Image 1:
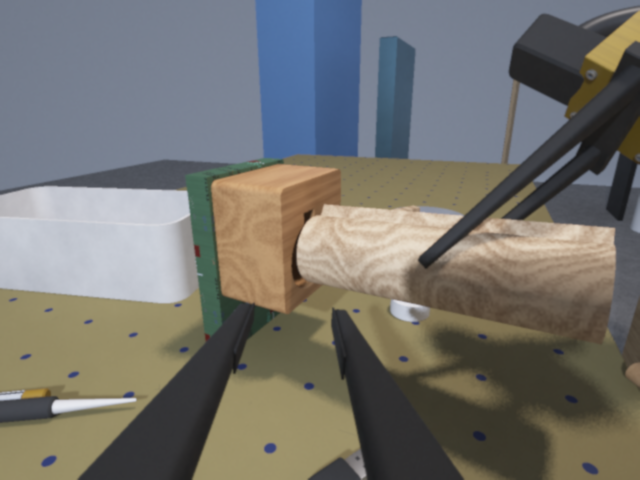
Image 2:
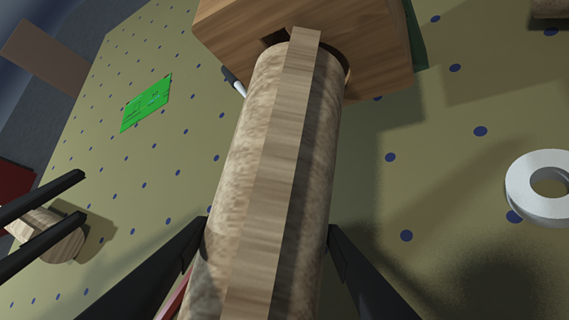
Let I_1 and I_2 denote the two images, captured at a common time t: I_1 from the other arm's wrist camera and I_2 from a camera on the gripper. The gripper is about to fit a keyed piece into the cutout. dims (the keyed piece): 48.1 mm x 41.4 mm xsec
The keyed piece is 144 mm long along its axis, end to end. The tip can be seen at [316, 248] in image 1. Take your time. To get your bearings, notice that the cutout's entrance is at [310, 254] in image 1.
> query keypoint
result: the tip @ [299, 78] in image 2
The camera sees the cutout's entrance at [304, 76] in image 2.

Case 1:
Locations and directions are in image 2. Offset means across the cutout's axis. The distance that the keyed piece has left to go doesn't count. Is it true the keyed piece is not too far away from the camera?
Yes

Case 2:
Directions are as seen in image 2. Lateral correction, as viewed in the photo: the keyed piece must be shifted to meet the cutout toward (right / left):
Right

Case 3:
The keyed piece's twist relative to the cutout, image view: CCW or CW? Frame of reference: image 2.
CW

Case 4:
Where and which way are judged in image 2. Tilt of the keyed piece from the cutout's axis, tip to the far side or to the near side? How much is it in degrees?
Far side, 0.8 degrees

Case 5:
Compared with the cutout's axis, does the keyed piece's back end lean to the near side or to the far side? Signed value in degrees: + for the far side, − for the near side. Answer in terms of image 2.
-0.8

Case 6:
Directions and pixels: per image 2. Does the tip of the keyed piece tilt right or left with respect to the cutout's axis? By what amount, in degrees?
Right, 5.4 degrees

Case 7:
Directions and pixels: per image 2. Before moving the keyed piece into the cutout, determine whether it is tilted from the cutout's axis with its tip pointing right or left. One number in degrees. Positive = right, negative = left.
5.4
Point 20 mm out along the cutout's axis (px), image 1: [338, 260]
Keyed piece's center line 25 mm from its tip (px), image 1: [352, 254]
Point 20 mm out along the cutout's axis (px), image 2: [302, 110]
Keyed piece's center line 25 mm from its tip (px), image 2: [290, 122]
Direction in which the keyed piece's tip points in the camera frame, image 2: [0.18, -0.86, 0.49]
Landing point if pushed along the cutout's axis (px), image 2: [300, 70]
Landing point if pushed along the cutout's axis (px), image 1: [309, 247]

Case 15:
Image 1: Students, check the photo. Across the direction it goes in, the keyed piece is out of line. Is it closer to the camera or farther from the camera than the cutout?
Closer

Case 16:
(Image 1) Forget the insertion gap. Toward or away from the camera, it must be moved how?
Away from the camera
